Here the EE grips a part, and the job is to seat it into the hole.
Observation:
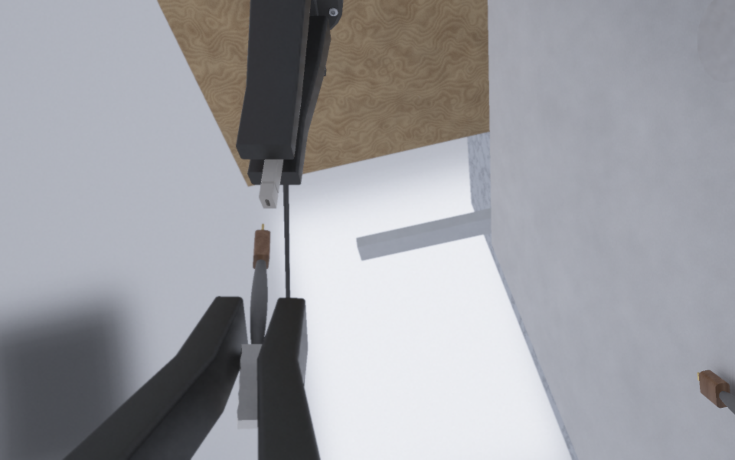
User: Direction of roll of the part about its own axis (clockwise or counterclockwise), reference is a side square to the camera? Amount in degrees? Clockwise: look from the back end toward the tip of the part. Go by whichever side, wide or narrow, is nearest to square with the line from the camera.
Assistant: Hard to tell from this view: probably between 19 degrees clockwise and 22 degrees counterclockwise. A closer look or another angle would help.

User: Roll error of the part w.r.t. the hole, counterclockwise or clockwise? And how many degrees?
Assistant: Can't tell exactly from this view: probably between 38 degrees clockwise and 3 degrees counterclockwise. I'd look again from closer, or from another side.

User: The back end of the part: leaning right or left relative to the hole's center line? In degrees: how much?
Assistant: 5 degrees right

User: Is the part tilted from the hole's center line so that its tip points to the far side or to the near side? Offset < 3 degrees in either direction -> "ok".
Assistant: far side

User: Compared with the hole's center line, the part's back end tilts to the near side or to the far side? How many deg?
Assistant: 5 degrees to the near side

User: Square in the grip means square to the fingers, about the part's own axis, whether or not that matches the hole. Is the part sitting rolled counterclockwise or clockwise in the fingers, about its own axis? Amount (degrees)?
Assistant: Can't tell exactly from this view: somewhere between 21 degrees clockwise and 20 degrees counterclockwise. I'd look again from closer, or from another side.

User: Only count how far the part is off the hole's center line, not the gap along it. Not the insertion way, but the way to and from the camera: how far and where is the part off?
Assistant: 1 mm too close to the camera

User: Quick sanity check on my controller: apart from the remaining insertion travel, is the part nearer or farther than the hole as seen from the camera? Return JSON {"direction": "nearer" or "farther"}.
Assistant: {"direction": "nearer"}
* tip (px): [262, 226]
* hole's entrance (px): [267, 202]
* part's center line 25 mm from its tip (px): [259, 290]
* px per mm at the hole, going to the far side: 1.4
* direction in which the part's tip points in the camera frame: [-0.07, -0.84, 0.54]
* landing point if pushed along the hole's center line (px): [266, 200]
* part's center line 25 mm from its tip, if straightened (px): [252, 292]
